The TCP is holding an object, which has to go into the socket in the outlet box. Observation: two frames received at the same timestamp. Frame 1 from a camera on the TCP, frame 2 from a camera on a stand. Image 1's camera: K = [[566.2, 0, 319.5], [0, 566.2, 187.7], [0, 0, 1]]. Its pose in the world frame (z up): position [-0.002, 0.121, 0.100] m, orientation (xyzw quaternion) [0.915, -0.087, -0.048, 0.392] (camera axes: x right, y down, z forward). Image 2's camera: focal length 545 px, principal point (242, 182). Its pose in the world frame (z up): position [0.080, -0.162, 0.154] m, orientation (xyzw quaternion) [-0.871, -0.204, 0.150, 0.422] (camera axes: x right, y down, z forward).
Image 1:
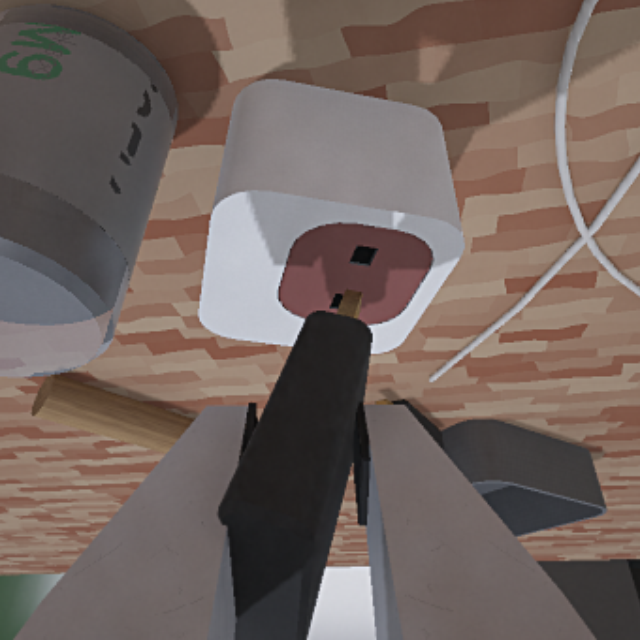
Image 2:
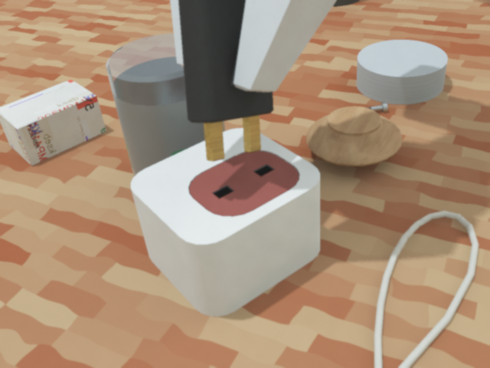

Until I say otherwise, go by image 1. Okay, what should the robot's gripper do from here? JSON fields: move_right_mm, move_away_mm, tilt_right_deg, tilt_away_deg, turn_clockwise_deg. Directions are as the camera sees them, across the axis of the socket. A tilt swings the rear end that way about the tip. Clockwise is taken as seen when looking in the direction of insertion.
{"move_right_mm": 1.0, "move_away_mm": -2.8, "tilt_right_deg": 13, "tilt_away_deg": 21, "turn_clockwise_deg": 12}
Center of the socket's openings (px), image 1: (352, 280)
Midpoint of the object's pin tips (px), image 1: (349, 334)
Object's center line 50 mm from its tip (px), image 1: (285, 520)
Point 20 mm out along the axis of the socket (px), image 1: (353, 349)
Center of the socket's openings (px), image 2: (243, 180)
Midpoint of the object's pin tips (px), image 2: (234, 155)
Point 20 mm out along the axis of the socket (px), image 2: (239, 141)
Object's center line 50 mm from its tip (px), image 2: (227, 29)
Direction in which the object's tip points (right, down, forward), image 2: [0.06, 0.97, 0.22]
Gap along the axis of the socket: 1.43 cm
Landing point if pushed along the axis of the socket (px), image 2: (238, 183)
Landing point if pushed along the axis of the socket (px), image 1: (348, 286)

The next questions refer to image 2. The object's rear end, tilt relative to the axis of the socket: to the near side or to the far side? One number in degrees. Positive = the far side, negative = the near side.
24

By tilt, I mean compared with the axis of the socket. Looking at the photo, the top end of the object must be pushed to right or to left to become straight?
left

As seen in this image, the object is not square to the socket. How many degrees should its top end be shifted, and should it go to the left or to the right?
3 degrees, to the left
